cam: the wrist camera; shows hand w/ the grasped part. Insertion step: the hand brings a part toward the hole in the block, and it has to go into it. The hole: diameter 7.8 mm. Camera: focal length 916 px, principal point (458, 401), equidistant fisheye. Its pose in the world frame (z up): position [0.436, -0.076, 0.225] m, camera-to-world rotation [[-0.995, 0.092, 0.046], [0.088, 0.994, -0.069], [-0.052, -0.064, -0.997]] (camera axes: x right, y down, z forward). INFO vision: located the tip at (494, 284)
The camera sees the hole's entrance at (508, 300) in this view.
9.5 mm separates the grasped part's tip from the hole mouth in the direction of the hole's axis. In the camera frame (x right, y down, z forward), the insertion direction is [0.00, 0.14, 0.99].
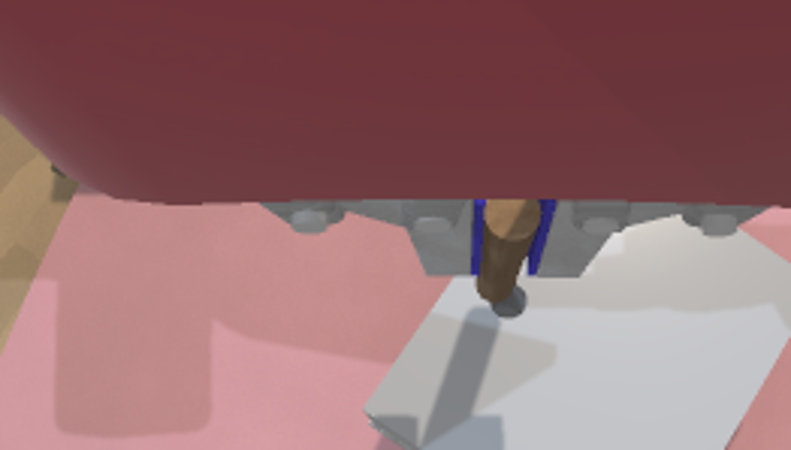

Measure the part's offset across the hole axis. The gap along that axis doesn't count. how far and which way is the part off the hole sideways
3.2 mm left
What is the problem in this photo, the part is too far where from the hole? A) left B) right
A
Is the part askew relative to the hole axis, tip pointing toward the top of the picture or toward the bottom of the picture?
up
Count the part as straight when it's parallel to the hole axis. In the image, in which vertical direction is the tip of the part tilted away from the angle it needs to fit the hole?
Up
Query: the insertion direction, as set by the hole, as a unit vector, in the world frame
[0.06, 0.07, -1.00]
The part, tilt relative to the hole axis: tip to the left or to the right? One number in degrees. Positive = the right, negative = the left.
0.0
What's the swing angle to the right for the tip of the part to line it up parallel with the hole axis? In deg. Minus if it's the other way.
0.0
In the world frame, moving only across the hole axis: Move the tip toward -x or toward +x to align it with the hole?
-x
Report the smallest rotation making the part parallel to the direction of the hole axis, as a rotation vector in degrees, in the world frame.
[7, -1, 0]
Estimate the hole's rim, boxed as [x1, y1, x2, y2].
[489, 282, 527, 319]
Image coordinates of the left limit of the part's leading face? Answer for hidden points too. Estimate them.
(475, 284)
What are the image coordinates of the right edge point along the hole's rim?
(527, 300)
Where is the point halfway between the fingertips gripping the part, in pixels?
(503, 243)
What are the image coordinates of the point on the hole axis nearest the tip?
(510, 288)
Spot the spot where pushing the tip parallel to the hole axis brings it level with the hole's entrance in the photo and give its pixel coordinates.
(492, 296)
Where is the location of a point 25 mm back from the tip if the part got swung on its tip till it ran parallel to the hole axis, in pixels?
(500, 245)
